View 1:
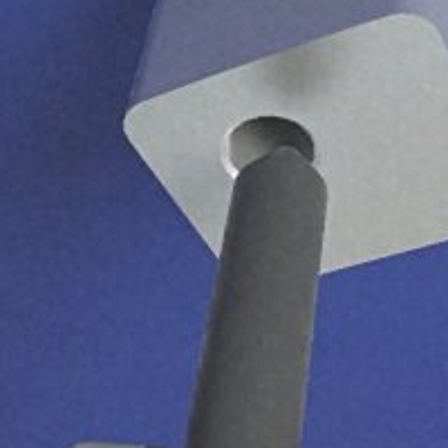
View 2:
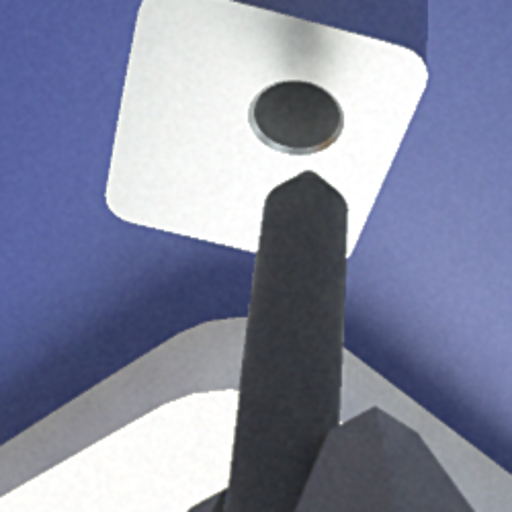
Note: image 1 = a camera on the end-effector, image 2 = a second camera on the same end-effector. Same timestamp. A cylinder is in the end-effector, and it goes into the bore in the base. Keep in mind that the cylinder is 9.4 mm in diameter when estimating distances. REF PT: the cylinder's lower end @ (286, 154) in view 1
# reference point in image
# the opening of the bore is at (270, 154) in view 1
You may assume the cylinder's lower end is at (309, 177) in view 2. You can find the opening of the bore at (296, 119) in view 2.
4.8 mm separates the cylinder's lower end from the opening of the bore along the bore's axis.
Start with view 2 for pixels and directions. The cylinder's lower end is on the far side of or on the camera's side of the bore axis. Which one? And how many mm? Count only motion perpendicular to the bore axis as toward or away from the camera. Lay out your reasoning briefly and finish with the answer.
View 2: tip at (309, 177), bore at (296, 119)
View 1: tip at (286, 154), bore at (270, 154)
Let g be the gap along the axis, d the offset away from view 2's camera, and s the offset to the right in view 2
s ≈ 2.4 mm
In view 2 it looks 6.2 mm out along the axis: 0.62 g + 0.78 d - 0.01 s = 6.2
In view 1 it looks -0.2 mm out along the axis: 0.67 g - 0.47 d - 0.58 s = -0.2
Solving: g = 4.7 mm, d = 4.2 mm
Answer: Far side, 4.2 mm
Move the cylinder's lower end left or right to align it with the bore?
Left
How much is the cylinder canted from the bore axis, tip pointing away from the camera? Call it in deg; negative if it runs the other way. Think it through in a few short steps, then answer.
Tip at (309, 177)
30 mm back along its center line: (290, 388)
If it were straight, that would be at (280, 393)
The difference has a component of 5.7 px towards the camera
At about 6.44 px/mm, that's 5.7 / 6.44 = 0.9 mm
Its rear end leans asin(0.9 / 30) = 2° that way, so its tip points away from the camera
Answer: +2
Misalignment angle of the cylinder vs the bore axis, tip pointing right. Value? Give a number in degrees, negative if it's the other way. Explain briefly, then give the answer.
Tip at (309, 177)
30 mm back along its center line: (290, 388)
If it were straight, that would be at (280, 393)
The difference has a component of 8.5 px right
At about 10.86 px/mm, that's 8.5 / 10.86 = 0.8 mm
Its rear end leans asin(0.8 / 30) = 2° that way, so its tip points left
Answer: -2
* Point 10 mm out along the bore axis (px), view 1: (262, 219)
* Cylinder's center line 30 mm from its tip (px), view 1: (250, 389)
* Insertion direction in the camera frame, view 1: [0.05, -0.81, 0.58]
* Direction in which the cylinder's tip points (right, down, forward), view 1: [0.09, -0.81, 0.59]
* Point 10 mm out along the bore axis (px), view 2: (286, 177)
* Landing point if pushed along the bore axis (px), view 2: (313, 149)
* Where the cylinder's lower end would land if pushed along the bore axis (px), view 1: (289, 124)
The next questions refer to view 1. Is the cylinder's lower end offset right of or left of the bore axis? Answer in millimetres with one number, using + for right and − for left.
+1.7
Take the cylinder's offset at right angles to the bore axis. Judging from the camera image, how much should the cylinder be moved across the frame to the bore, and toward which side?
1.7 mm toward the left
